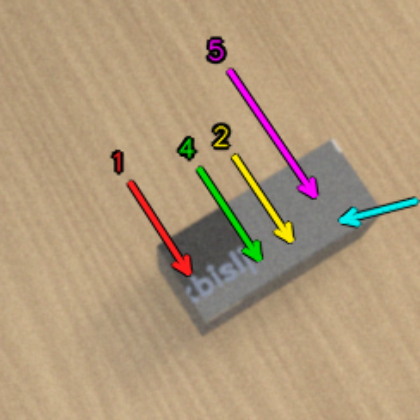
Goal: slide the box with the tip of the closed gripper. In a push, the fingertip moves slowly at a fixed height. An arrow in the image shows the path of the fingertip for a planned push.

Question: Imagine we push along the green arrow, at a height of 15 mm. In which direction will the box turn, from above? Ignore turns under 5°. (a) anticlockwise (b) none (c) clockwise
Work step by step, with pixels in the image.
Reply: The push goes from (199, 169) to (258, 258).
In the image, it goes mostly down.
The center of mass is at (264, 241).
The push's line passes left of the center of mass.
Pushing down, left of the center of mass, turns it counterclockwise.
Answer: a
